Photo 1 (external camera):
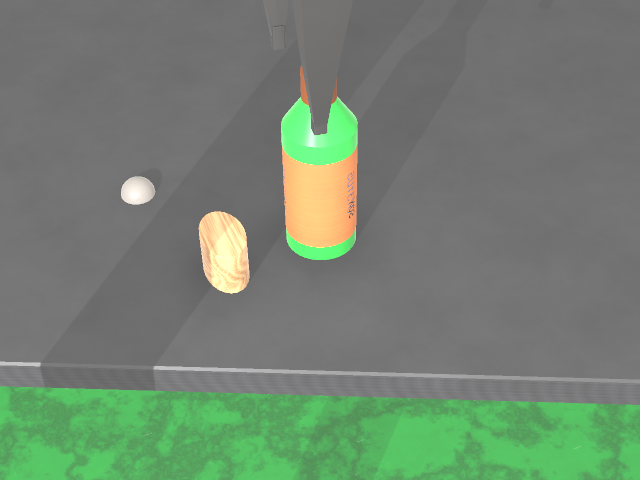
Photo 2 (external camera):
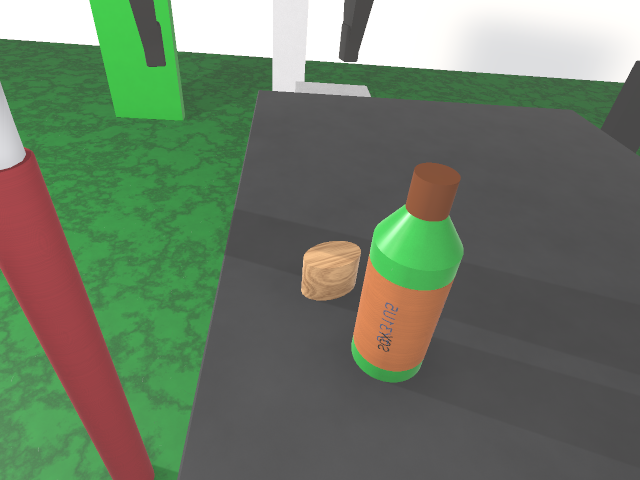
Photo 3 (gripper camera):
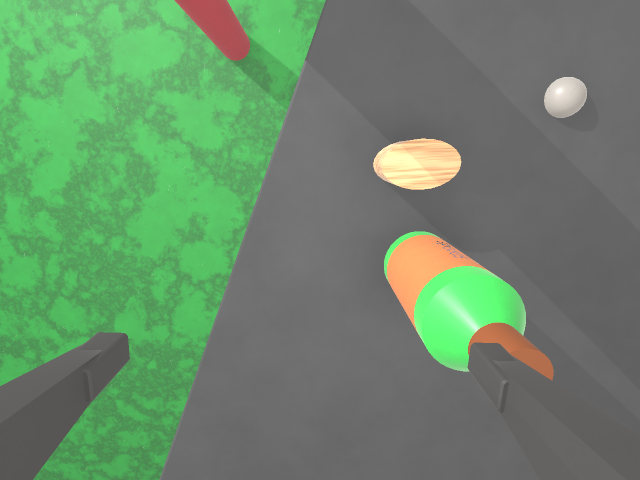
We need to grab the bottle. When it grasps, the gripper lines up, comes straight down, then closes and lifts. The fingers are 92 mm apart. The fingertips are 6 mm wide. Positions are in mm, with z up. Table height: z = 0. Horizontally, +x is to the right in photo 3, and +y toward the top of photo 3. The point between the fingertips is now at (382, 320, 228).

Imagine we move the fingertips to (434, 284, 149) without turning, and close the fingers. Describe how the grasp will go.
A finger hits the bottle on the way in.

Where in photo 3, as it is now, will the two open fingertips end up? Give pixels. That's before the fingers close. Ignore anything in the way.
(318, 331) and (500, 337)

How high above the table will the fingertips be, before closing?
149 mm
